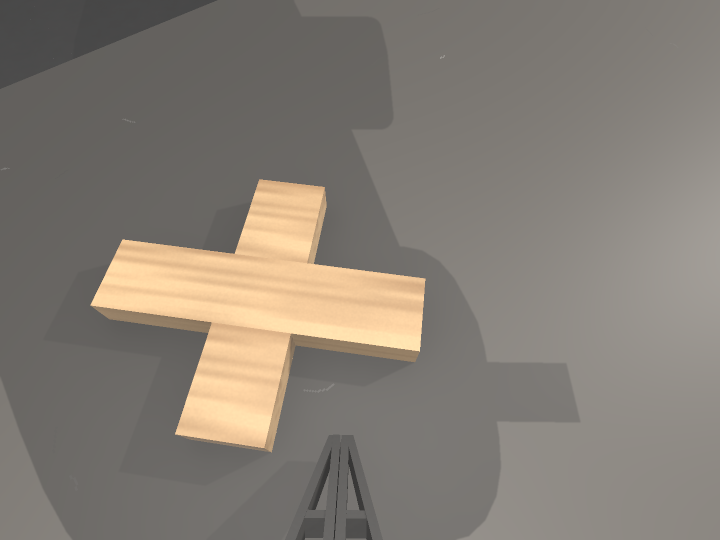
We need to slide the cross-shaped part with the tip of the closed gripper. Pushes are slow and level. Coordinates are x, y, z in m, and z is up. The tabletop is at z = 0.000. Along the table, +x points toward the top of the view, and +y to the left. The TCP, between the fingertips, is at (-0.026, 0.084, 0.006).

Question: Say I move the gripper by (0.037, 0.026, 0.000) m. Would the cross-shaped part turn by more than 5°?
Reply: Yes.
